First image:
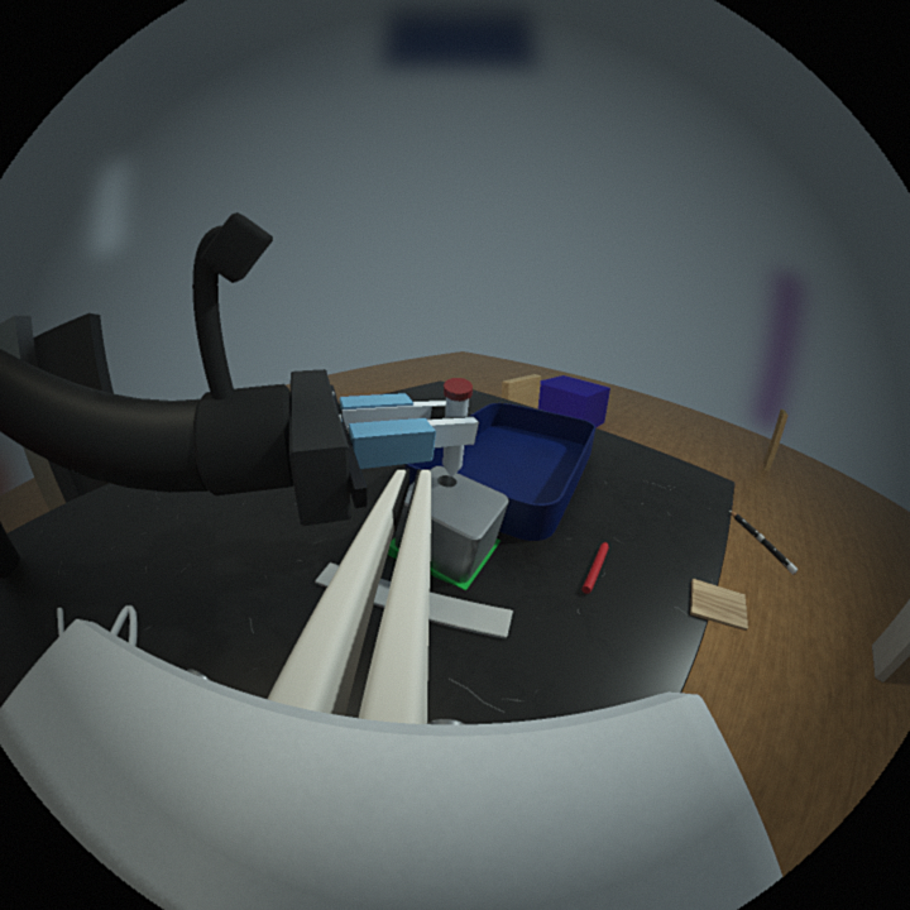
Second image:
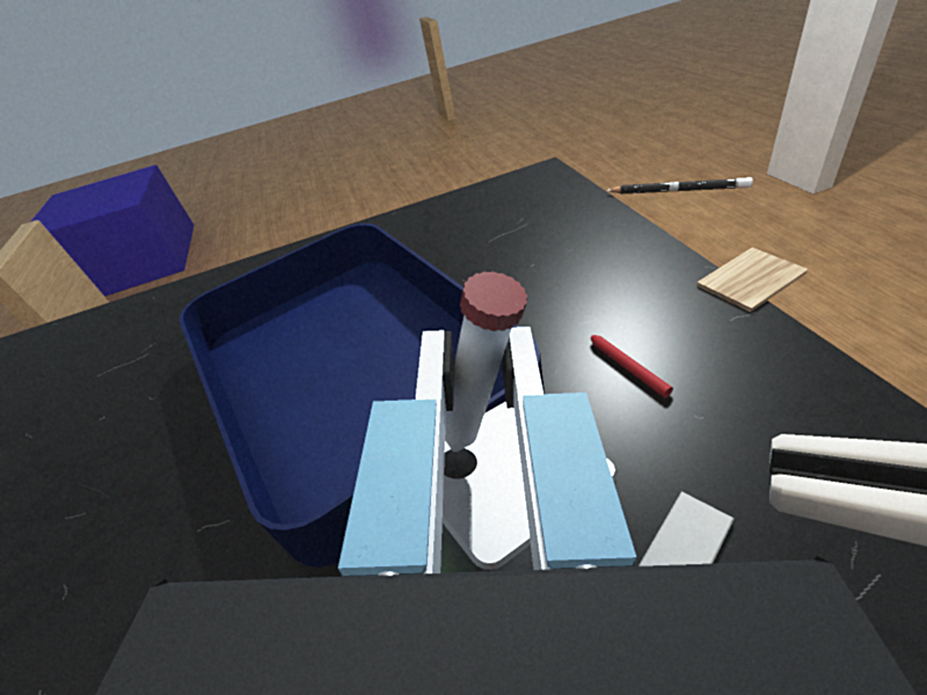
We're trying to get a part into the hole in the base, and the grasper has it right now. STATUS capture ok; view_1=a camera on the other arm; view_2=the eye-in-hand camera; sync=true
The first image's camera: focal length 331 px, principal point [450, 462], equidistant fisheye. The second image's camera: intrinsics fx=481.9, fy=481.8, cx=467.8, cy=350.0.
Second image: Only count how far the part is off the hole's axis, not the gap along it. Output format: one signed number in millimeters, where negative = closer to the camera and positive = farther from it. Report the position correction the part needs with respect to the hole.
-4
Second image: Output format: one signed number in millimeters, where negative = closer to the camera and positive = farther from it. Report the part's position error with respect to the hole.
4
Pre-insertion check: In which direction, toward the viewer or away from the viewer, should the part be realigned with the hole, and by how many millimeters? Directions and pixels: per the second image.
Toward the viewer, 4 mm
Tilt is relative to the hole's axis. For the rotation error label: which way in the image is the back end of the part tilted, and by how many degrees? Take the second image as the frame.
Right, 10°
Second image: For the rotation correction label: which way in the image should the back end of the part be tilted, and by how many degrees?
Left, 10°
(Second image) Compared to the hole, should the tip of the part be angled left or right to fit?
Right.
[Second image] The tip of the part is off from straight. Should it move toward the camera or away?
toward
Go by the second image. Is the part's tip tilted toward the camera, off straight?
No.
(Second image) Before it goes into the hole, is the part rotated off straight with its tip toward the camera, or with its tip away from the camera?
It's rotated with its tip away from the camera.
